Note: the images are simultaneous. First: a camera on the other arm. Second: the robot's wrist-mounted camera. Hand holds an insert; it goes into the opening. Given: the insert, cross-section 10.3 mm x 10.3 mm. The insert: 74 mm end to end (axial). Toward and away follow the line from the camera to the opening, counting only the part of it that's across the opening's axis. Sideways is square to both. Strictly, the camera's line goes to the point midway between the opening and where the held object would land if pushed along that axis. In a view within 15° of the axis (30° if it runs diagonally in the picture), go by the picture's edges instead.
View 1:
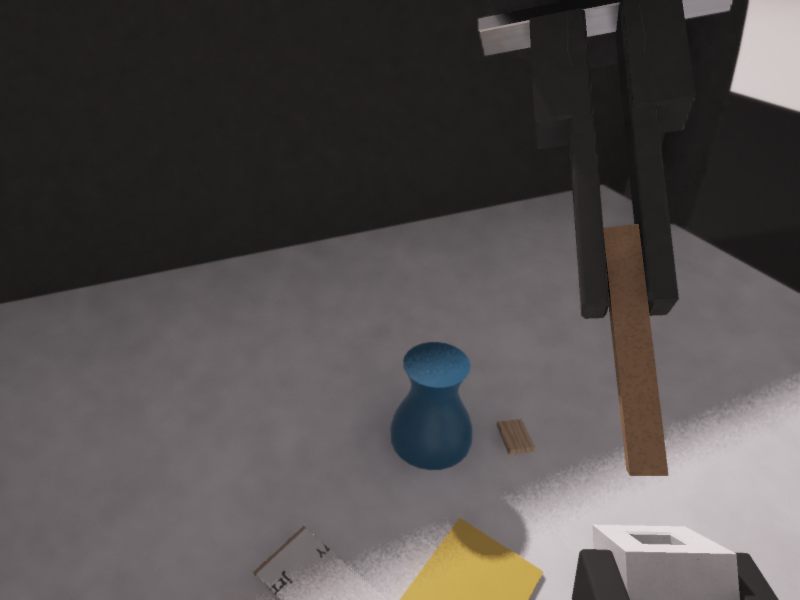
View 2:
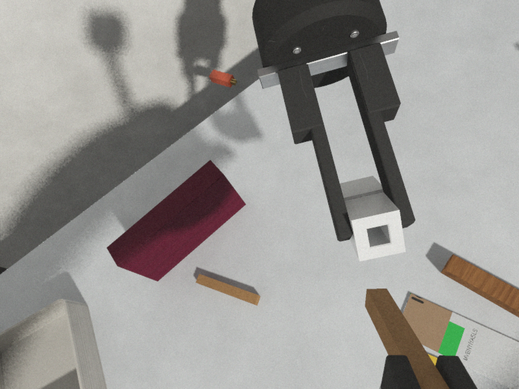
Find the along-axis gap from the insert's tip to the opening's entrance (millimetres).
11 mm

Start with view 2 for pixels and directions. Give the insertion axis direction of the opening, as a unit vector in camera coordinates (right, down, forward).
[0.04, -0.32, 0.95]

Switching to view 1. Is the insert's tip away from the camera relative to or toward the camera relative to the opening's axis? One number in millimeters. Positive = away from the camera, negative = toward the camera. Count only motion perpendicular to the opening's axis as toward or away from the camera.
29

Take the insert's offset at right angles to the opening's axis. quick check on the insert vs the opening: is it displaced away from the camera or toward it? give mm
away from the camera, 29 mm

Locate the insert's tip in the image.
(646, 472)

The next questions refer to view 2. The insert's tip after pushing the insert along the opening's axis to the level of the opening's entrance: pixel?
(370, 284)

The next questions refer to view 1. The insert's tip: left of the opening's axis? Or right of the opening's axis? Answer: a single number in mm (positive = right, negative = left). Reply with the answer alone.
-2

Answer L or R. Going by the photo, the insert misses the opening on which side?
L

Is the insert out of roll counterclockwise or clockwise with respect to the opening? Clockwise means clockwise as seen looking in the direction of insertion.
Clockwise

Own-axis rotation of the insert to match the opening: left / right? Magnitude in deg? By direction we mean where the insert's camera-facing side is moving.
Right, 14°

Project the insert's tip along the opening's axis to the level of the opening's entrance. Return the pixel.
(649, 513)

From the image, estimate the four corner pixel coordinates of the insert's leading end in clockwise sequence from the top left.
(626, 470), (662, 470), (668, 475), (629, 475)

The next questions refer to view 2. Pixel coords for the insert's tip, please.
(375, 297)

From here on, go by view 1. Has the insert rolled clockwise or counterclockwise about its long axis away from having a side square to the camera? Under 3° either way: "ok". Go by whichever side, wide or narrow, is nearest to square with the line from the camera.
Counterclockwise

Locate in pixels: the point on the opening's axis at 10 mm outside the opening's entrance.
(655, 495)

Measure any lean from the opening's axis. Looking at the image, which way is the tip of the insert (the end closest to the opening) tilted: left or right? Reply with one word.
right

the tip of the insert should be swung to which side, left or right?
left

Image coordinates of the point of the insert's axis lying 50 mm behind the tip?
(627, 306)

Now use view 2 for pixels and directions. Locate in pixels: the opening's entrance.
(378, 236)

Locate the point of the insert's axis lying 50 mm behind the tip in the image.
(418, 374)

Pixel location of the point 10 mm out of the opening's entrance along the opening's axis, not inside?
(384, 245)

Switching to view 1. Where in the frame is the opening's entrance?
(657, 537)

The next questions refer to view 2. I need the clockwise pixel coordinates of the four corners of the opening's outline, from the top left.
(366, 229), (387, 224), (390, 243), (370, 247)
